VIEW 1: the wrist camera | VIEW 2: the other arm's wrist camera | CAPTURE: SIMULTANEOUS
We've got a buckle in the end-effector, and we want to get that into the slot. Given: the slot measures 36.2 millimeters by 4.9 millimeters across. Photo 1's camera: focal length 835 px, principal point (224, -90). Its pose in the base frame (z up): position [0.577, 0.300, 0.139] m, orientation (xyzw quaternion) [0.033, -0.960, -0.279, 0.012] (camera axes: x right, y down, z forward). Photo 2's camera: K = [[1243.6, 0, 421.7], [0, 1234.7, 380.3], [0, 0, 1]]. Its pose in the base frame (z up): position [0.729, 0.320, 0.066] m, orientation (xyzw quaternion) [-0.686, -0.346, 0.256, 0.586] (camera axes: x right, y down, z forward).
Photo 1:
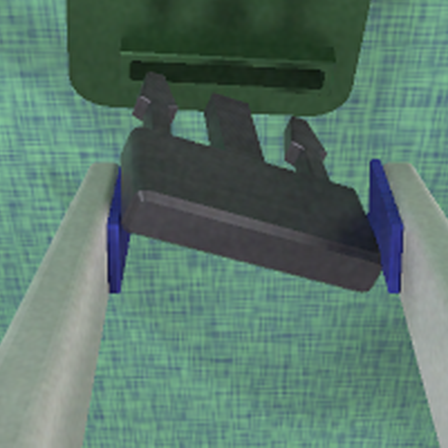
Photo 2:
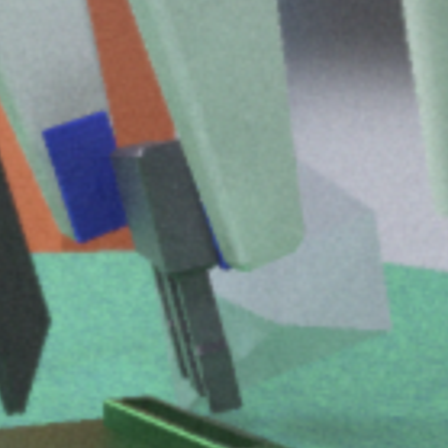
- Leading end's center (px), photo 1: (225, 106)
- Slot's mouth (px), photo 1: (227, 75)
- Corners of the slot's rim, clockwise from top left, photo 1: (128, 60), (326, 70), (322, 89), (128, 80)
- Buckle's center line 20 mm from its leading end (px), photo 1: (241, 173)
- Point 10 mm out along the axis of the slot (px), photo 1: (227, 115)
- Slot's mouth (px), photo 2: (187, 421)
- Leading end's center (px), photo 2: (209, 390)
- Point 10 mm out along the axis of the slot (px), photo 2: (189, 354)
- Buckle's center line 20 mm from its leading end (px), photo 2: (175, 261)
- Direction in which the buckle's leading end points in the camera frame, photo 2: [0.20, 0.95, 0.25]
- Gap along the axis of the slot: 4.4 mm
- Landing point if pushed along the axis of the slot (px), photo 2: (208, 418)
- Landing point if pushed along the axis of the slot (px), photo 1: (225, 89)
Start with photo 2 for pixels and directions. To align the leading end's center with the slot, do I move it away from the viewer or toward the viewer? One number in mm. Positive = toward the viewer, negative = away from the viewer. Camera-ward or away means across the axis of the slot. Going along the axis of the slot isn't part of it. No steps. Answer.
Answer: +1.7
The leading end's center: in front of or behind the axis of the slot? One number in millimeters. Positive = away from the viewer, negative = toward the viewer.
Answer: +1.7
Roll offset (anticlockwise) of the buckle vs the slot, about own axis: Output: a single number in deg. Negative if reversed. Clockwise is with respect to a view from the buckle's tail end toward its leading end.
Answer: -20
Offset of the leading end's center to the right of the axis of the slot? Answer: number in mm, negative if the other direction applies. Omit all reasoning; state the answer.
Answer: +3.1
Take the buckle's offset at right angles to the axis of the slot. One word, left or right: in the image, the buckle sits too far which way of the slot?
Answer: right
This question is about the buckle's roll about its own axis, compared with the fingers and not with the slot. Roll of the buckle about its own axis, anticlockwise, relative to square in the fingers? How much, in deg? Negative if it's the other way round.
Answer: -23
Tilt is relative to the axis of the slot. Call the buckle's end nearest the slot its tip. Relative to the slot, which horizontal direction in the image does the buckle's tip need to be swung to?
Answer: Left
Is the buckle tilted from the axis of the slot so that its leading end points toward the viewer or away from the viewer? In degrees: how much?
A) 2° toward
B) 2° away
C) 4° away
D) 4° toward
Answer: B
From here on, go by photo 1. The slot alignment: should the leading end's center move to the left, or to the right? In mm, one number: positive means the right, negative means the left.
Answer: +0.3
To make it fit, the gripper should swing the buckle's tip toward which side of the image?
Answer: Right
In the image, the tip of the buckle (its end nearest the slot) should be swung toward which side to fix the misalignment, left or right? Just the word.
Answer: right
